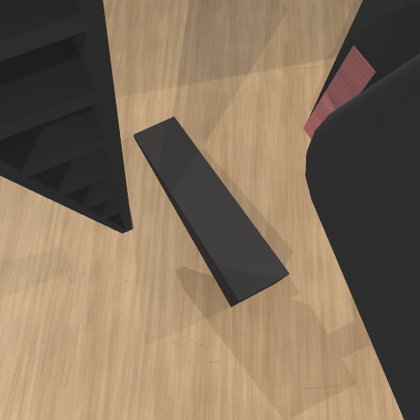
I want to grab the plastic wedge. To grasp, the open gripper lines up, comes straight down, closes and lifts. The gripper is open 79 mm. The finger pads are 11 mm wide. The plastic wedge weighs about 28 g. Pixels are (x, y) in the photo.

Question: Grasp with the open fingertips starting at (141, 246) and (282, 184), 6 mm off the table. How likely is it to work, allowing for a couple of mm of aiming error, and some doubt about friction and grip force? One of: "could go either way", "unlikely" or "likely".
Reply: likely
